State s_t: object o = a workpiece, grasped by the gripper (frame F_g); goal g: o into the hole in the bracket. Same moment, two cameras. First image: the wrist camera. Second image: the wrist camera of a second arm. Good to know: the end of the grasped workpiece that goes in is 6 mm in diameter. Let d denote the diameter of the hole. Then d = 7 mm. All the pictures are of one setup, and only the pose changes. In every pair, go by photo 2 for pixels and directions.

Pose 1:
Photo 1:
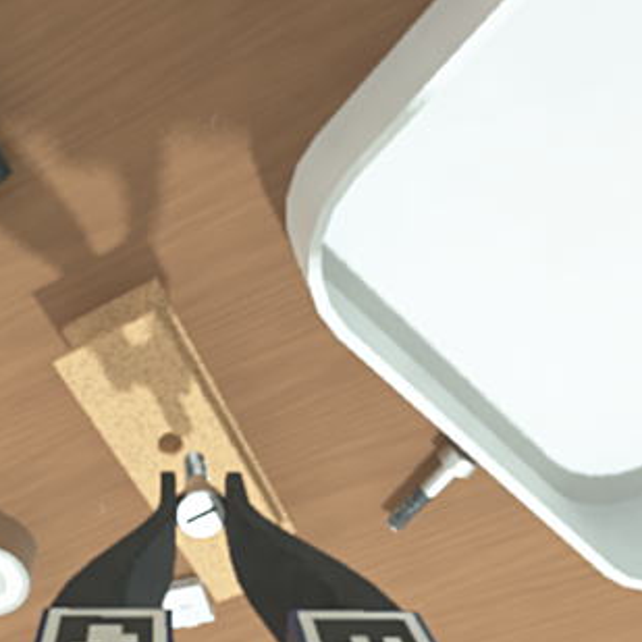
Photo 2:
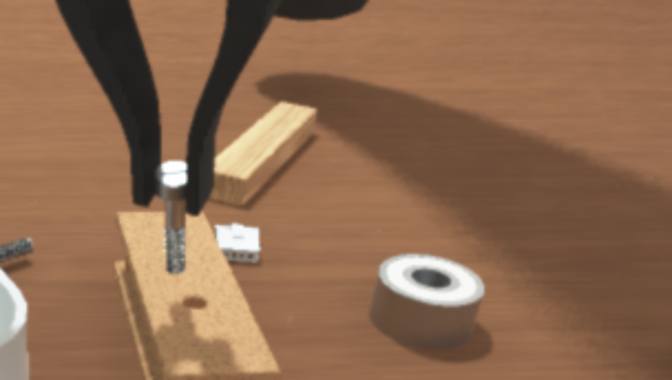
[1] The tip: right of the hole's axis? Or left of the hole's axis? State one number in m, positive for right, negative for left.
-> -0.0066

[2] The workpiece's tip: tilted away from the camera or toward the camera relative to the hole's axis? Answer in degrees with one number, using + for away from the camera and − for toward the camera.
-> 12

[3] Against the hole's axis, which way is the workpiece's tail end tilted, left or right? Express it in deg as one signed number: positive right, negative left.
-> -4
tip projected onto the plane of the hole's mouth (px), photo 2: [173, 298]

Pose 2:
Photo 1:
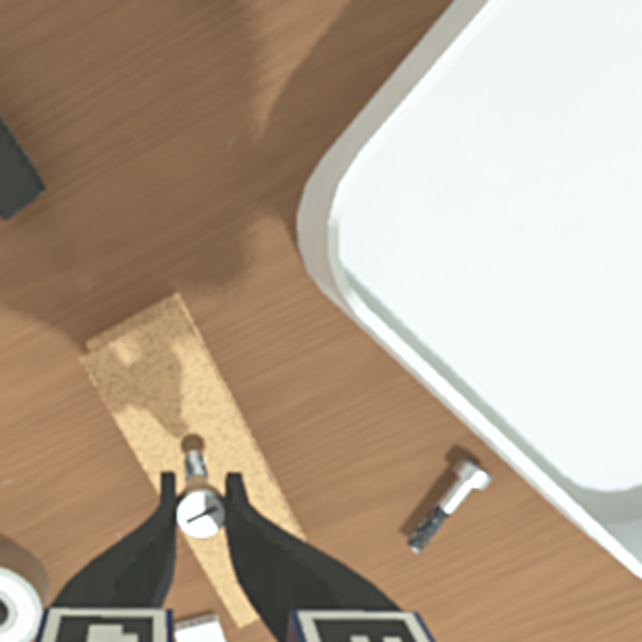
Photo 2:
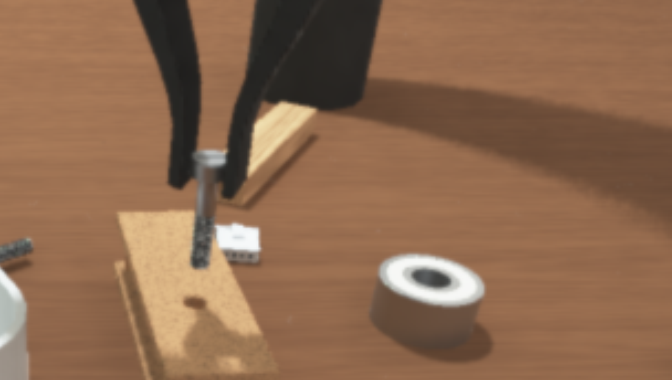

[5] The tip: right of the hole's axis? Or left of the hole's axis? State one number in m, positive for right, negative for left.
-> 0.0000

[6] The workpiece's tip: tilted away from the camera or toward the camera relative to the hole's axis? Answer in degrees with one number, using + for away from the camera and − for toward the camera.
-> 0

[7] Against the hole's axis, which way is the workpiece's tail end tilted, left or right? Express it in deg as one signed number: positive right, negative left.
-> 0
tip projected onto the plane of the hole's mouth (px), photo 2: [195, 301]

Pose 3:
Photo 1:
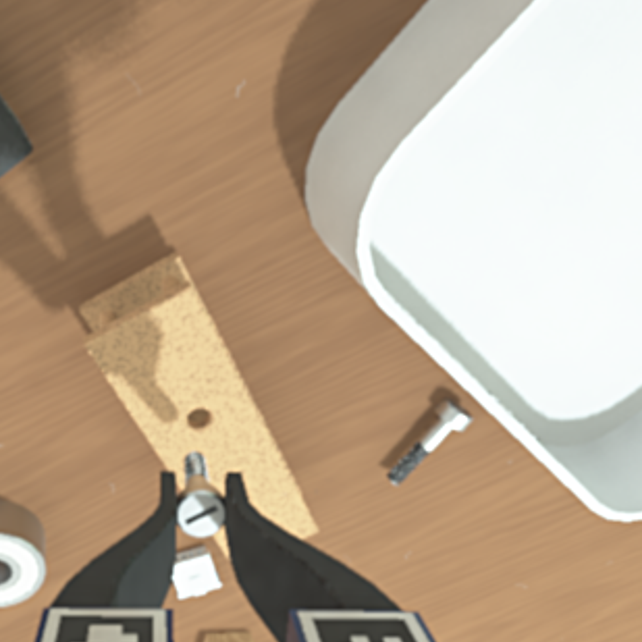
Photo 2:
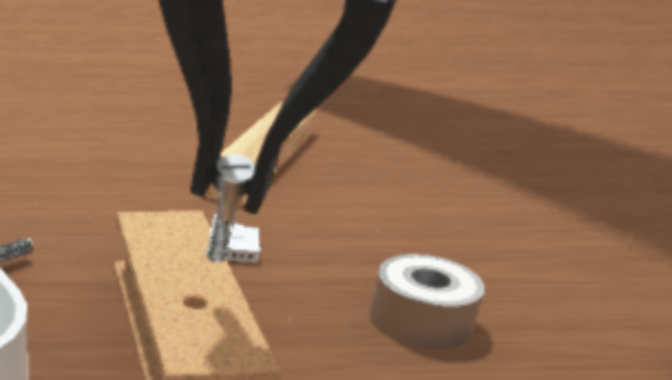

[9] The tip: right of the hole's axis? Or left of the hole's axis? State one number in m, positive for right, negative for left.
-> 0.0044

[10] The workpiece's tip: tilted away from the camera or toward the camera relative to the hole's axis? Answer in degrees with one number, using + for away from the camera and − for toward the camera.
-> 17

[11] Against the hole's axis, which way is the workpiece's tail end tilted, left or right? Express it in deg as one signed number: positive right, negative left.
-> 4
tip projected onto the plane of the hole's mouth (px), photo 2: [210, 299]

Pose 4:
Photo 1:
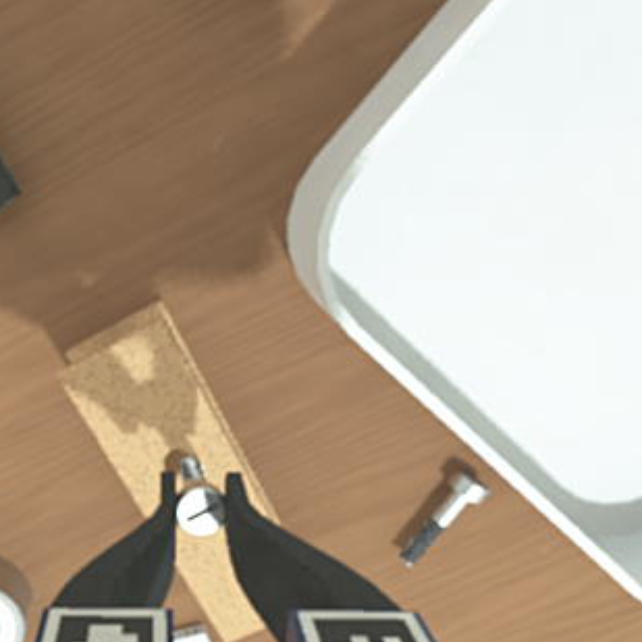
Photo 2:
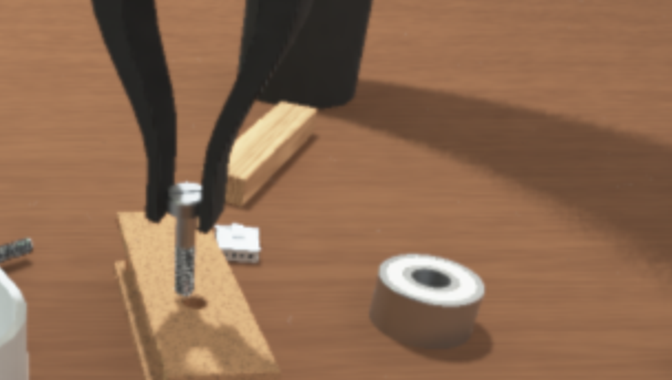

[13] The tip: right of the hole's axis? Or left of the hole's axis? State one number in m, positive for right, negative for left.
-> -0.0036

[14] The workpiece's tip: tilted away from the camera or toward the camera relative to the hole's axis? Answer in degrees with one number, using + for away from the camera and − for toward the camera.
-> 6

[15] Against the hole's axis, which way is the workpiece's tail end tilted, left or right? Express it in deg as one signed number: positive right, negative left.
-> -3
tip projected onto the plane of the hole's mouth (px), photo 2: [183, 298]
